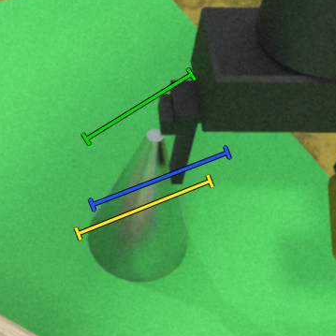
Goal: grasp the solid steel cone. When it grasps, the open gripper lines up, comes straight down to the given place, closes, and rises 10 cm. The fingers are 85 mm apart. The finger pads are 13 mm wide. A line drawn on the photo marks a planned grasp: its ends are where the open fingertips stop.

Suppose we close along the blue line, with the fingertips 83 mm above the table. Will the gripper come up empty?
Yes
